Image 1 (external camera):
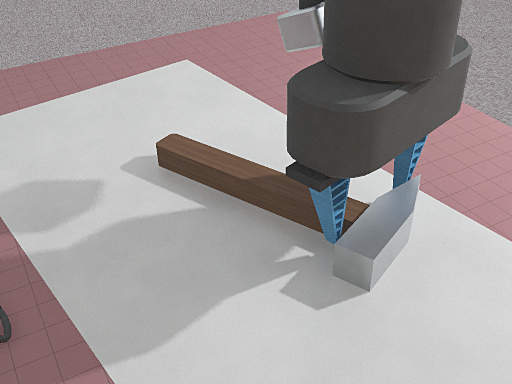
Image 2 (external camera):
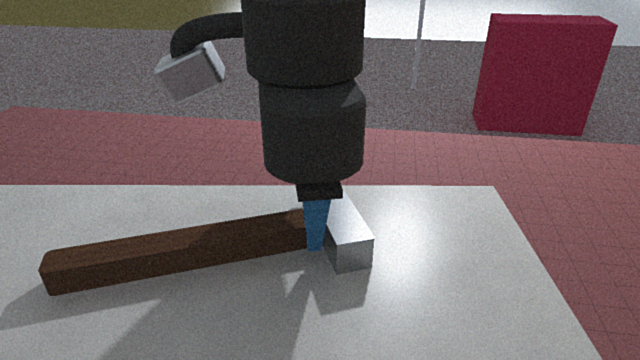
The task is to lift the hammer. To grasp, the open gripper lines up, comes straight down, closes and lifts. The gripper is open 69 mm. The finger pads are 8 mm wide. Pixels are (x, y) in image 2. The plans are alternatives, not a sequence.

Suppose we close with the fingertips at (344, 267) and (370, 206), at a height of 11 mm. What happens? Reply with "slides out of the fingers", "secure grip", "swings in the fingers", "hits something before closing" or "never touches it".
slides out of the fingers

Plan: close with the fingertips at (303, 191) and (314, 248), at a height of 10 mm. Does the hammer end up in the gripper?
Yes
